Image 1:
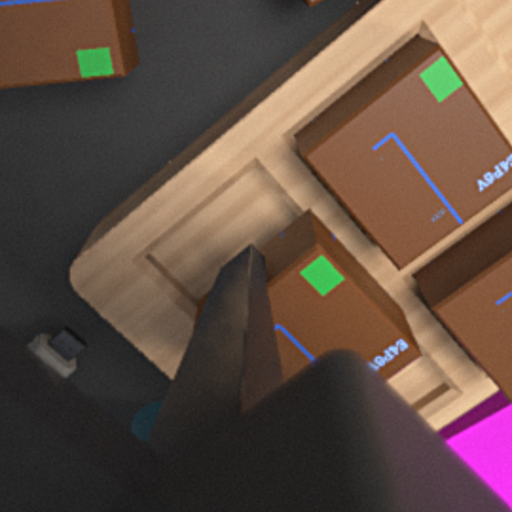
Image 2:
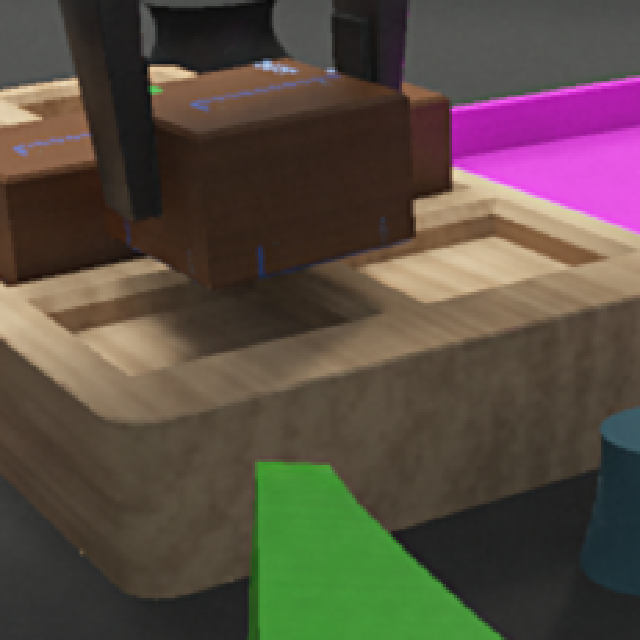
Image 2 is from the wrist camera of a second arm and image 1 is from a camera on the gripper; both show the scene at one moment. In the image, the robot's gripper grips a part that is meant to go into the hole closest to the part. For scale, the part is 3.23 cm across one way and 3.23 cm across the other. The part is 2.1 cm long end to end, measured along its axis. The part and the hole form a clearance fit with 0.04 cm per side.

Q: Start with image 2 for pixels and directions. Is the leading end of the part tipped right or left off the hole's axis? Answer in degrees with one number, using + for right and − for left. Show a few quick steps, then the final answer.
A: Leading end at (258, 240)
20 mm back along its center line: (246, 99)
If it were straight, that would be at (247, 99)
The difference has a component of 1.4 px left
At about 7.28 px/mm, that's 1.4 / 7.28 = 0.2 mm
Its back end leans asin(0.2 / 20) = 1° that way, so its leading end points right
=> +1
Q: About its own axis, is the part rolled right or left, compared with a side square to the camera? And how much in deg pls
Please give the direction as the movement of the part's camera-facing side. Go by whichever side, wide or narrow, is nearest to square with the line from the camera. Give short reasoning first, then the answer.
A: Across its leading end, its midline runs from (161, 263) to (350, 218)
Square to the camera, that would run from (149, 249) to (366, 231)
So it's rolled about 28° right
=> right, 28 degrees
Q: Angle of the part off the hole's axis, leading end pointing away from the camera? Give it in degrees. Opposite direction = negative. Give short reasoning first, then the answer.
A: If it were straight, the part would be seen about 73° from end-on
It's seen about 73° from end-on
Its back end leans 73 - 73 = 0°
=> 0
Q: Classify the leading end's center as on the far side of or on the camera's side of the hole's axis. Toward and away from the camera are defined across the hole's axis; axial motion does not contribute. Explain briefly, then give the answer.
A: Image 2: leading end at (258, 240), hole at (198, 306)
Image 1: leading end at (301, 302), hole at (246, 267)
Let g be the gap along the axis, d the offset away from image 2's camera, and s the offset to the right in image 2
s ≈ 9.0 mm
In image 2 it looks 8.6 mm out along the axis: 0.95 g + 0.32 d - 0.01 s = 8.6
In image 1 it looks 12.4 mm across the axis (right is positive): 0.96 d + 0.29 s = 12.4
Solving: g = 5.7 mm, d = 10.2 mm
=> far side
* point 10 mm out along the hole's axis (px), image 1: (246, 287)
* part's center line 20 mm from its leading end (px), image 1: (307, 350)
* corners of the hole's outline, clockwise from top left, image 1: (143, 260), (254, 169), (347, 274), (239, 355)
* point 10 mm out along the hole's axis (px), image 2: (192, 236)
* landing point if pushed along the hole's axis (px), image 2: (261, 278)
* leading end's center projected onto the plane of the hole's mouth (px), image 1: (299, 290)
